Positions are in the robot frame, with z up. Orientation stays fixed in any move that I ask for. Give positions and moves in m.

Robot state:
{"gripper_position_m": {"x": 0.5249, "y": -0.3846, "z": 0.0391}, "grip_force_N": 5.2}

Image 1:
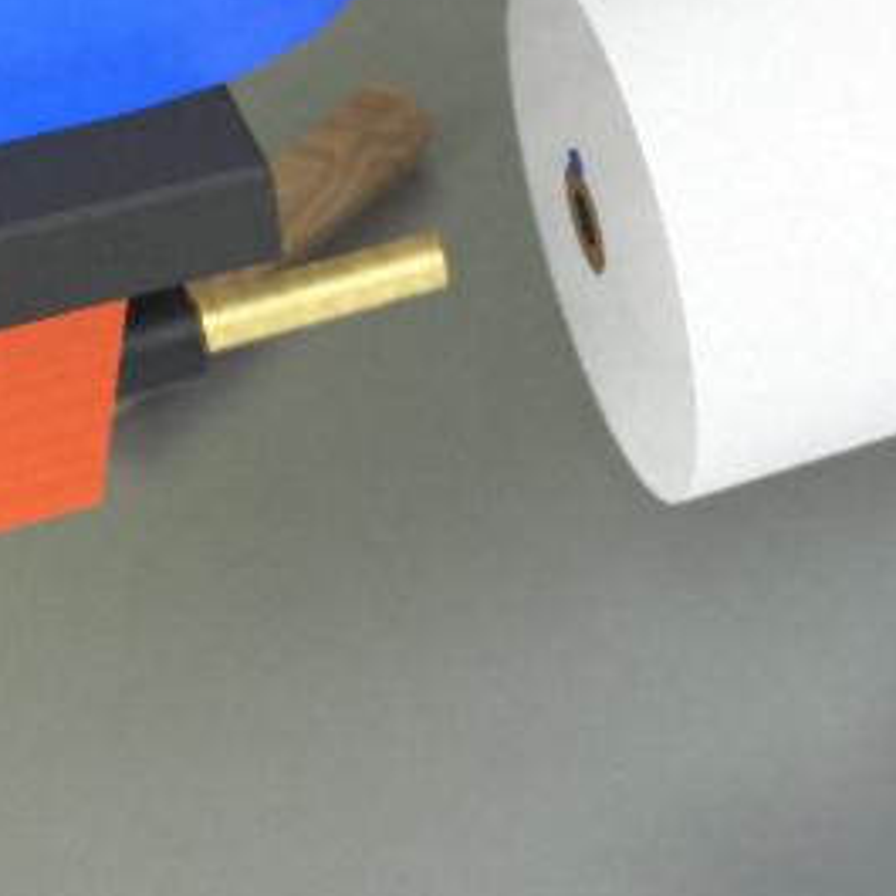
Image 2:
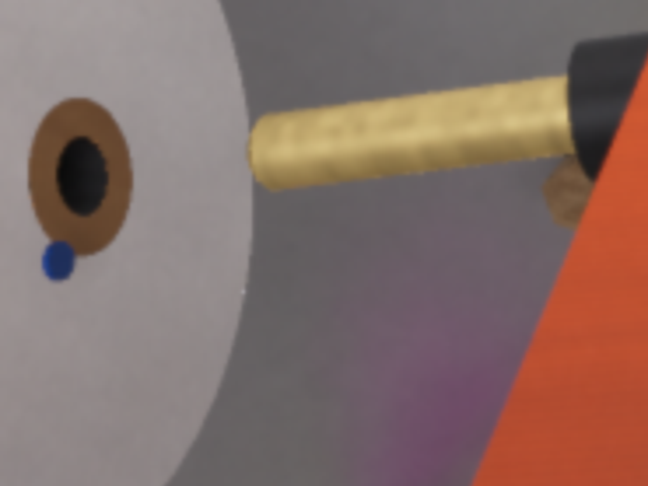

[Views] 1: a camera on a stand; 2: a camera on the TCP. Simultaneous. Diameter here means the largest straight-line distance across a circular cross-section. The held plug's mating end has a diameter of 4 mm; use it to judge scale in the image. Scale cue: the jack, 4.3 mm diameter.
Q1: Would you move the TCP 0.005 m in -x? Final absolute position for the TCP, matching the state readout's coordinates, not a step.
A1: {"x": 0.5199, "y": -0.3846, "z": 0.0391}
